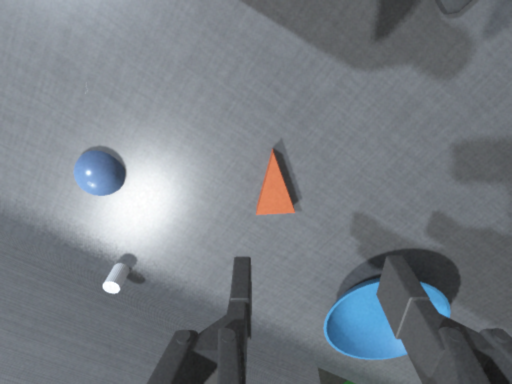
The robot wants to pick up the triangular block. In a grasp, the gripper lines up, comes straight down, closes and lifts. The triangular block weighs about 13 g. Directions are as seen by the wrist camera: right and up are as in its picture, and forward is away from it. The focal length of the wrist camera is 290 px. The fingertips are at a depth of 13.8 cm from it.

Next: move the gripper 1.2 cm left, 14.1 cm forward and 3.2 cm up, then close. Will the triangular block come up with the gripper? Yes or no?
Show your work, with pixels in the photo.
Open fingertips: (241, 200) and (304, 199)
Their height above the table: 0.4 cm
Way in: clear.
The fingers overlap it by 0.9 cm from their tips.
Width at the pads: 3.6 cm
Once gripped, the pads press on it head-on.
Weight: about 13 g
Center of mass: (274, 191), 1.3 cm horizontally from the middle of where it's gripped
The pads can hold that.
Answer: Yes

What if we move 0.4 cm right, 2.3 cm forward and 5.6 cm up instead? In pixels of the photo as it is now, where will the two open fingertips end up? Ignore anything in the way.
(259, 163) and (369, 162)

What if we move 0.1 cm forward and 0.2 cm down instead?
(251, 279) and (379, 278)

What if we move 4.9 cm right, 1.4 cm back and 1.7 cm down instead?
(365, 325) and (509, 325)
